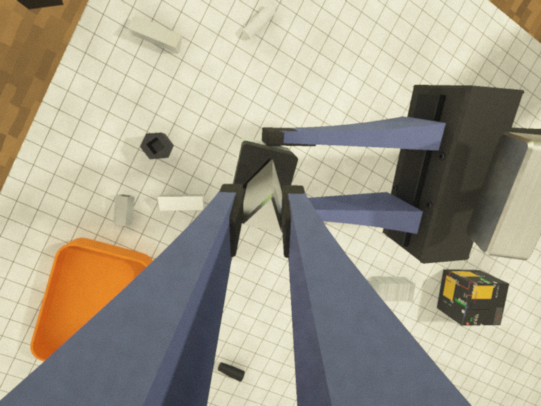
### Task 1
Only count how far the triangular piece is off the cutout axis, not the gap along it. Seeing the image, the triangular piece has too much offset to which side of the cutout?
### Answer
The right
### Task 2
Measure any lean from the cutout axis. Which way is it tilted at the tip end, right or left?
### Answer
right
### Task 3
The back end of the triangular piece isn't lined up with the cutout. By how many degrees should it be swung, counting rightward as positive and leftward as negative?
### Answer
+7.7°
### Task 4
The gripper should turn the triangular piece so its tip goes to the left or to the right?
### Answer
So the tip goes to the left.
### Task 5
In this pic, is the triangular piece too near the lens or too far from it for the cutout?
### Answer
Too near
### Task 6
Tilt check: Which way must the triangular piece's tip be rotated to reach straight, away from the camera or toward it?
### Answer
The tip must be rotated 2.2° away from the camera.
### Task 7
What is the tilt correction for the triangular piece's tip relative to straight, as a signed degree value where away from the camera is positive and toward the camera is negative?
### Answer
+2.2°
